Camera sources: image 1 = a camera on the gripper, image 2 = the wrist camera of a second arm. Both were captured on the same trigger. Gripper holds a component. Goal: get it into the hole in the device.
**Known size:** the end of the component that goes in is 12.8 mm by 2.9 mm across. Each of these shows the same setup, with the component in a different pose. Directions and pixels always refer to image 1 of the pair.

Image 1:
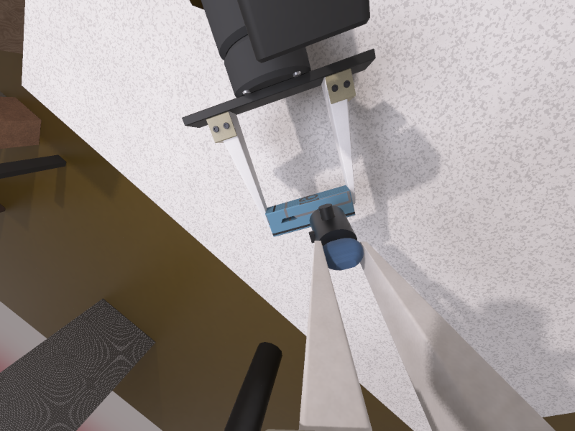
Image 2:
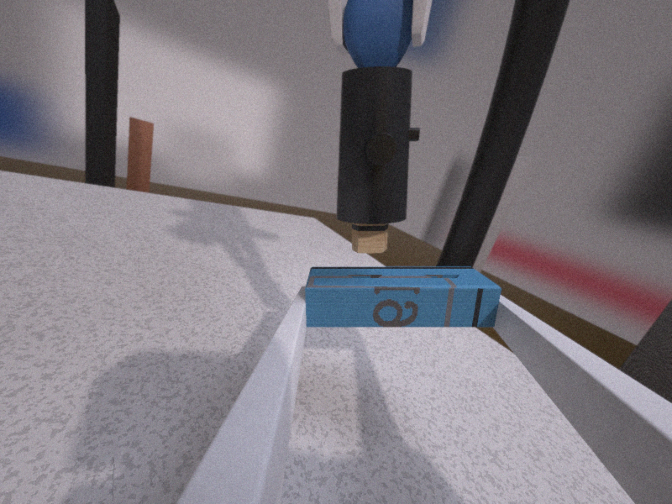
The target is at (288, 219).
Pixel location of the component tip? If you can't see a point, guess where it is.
(324, 212)

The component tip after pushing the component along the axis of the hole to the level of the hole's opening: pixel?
(323, 208)

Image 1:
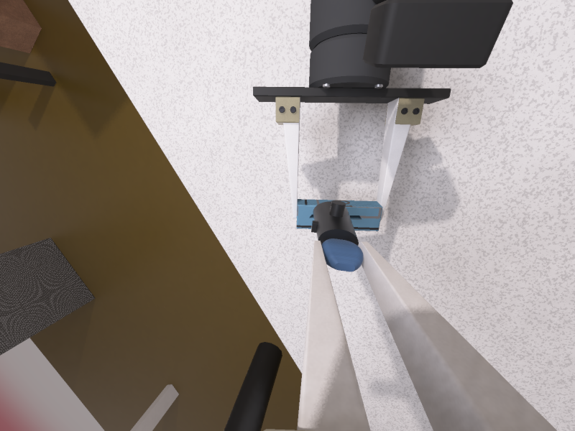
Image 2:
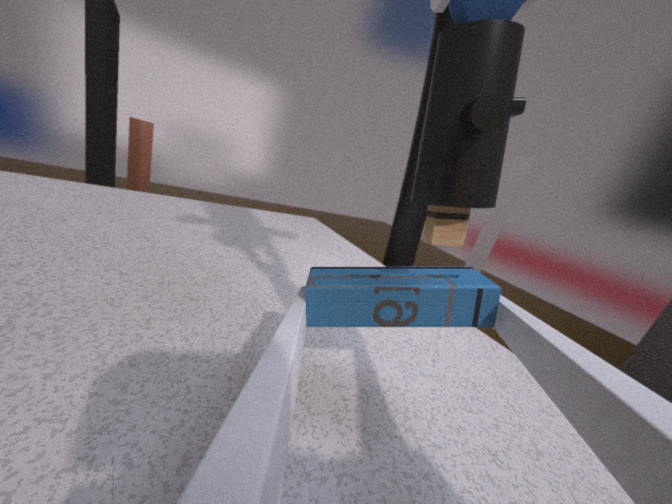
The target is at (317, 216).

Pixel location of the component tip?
(329, 207)

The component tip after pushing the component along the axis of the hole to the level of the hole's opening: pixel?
(326, 201)
